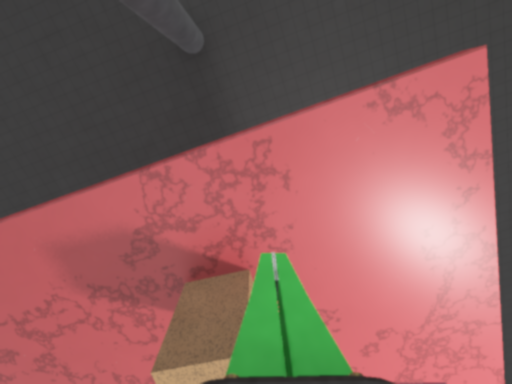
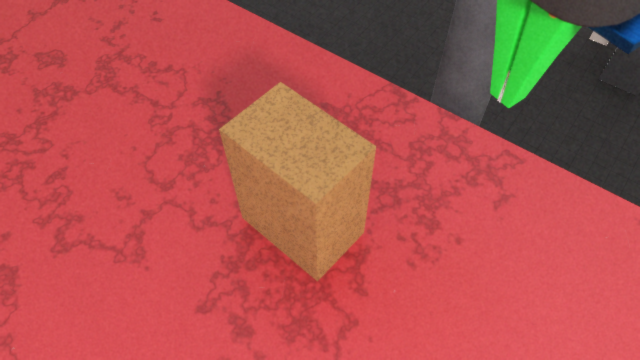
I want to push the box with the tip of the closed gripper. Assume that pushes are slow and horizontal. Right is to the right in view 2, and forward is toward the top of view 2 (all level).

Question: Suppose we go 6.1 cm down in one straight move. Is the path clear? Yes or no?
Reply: Yes
